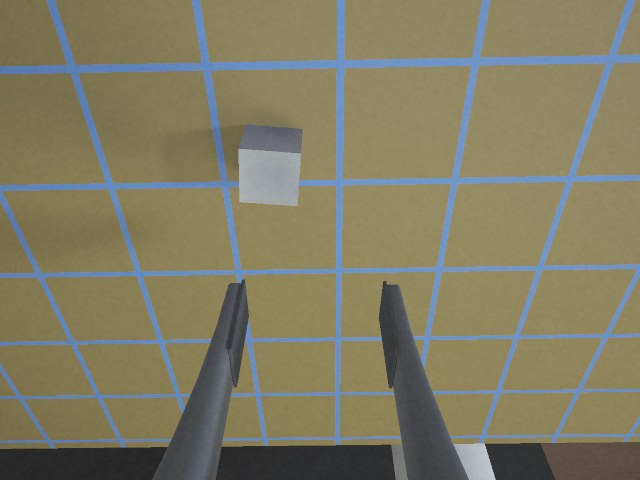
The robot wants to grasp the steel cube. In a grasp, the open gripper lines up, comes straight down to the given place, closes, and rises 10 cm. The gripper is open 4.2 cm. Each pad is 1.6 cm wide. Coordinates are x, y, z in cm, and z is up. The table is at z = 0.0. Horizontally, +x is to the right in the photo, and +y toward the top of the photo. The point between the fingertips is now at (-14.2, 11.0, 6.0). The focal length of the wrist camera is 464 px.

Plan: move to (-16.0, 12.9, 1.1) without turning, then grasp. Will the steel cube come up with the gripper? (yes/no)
yes

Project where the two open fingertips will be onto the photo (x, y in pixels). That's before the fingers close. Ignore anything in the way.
(211, 169) and (322, 171)
